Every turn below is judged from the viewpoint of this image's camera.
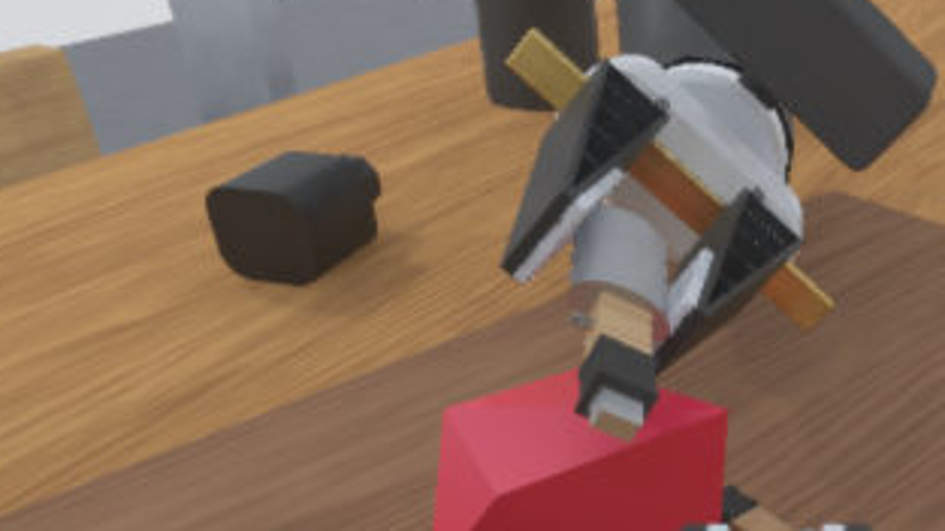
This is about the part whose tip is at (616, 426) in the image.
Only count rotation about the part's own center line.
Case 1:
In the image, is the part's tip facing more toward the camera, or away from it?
Toward
